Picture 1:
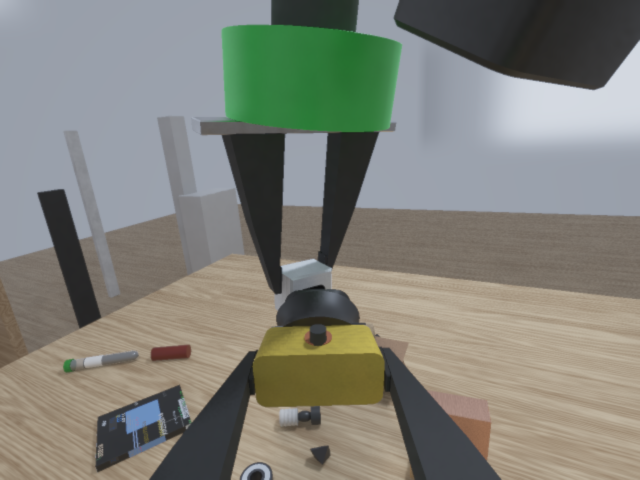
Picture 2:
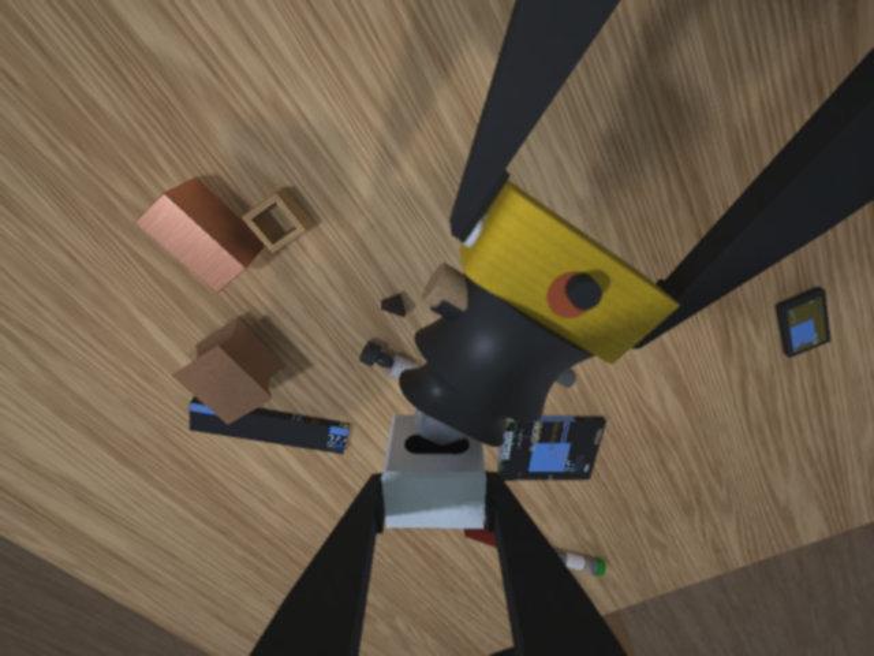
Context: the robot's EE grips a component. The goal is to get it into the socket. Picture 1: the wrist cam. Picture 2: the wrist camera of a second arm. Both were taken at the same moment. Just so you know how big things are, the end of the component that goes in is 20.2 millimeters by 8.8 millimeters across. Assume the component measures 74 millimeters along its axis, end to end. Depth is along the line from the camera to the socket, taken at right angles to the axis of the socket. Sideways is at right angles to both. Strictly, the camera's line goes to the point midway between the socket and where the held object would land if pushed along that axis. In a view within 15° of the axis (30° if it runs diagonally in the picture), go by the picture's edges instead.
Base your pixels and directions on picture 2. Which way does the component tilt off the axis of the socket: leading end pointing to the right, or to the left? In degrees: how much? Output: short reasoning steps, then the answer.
Leading end at (430, 435)
50 mm back along its center line: (528, 313)
If it were straight, that would be at (427, 287)
The difference has a component of 102.8 px to the right
At about 3.75 px/mm, that's 102.8 / 3.75 = 27.4 mm
Its back end leans asin(27.4 / 50) = 33° that way, so its leading end points to the left
=> left, 33°

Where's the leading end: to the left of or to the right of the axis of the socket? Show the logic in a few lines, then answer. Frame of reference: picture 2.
Leading end at (430, 435), socket at (436, 443)
Gap along the axis ≈ 3.3 mm
Pushed straight in, it lands at (430, 443)
Its miss has a component of 6.1 px to the left
Scale that way ≈ 3.16 px/mm
Offset = 6.1 / 3.16 = 1.9 mm
=> left

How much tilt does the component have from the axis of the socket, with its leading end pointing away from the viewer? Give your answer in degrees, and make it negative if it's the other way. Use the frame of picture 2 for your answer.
0

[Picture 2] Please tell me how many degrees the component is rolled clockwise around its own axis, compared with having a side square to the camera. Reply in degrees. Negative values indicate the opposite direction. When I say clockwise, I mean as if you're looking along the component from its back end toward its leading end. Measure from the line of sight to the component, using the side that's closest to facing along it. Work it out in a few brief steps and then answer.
Across its leading end, its midline runs from (415, 427) to (445, 442)
Square to the camera, that would run from (416, 423) to (444, 446)
So it's rolled about 25° anticlockwise
=> -25

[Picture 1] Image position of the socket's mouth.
(311, 293)

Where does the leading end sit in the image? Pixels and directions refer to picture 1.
(317, 295)

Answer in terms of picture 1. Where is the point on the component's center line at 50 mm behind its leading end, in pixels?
(318, 344)

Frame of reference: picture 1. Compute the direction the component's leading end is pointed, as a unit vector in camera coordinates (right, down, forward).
[-0.02, -0.30, 0.95]

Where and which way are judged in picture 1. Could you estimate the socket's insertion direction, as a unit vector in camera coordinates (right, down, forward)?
[-0.56, -0.23, 0.79]

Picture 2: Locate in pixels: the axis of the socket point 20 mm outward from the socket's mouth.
(436, 392)

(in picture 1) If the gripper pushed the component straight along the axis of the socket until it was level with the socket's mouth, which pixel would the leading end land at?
(314, 293)
